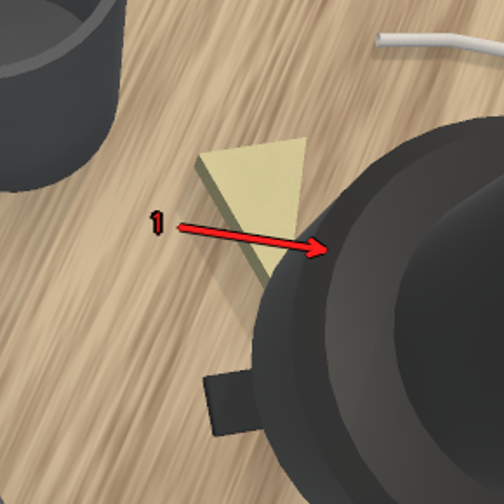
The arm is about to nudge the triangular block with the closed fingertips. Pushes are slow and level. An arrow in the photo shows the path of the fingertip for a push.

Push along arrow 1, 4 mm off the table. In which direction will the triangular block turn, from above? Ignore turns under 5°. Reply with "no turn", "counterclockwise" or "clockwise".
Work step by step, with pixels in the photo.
The push goes from (180, 227) to (323, 249).
In the photo, it goes mostly right.
The center of mass is at (259, 203).
The push's line passes below the center of mass.
Pushing right, below the center of mass, turns it counterclockwise.
Answer: counterclockwise
